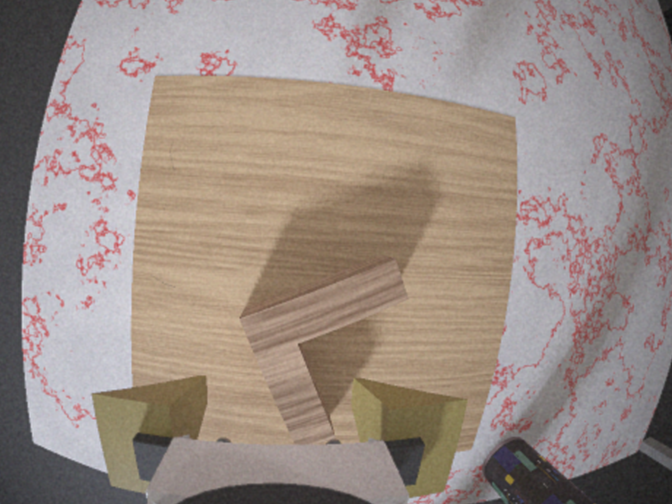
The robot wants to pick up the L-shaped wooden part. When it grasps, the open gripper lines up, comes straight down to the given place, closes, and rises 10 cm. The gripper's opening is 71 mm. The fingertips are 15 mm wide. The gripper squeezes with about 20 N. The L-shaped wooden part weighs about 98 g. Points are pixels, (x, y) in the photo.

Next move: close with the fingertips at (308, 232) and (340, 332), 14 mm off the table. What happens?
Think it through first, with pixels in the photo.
Way in: clear.
The fingers overlap it by 18 mm from their tips.
Width at the pads: 31 mm
Once gripped, the pads press on it head-on.
Weight: about 98 g
Center of mass: (311, 343), 31 mm horizontally from the middle of where it's gripped
The pads can hold that.
Answer: It's held firmly, and lifts cleanly.
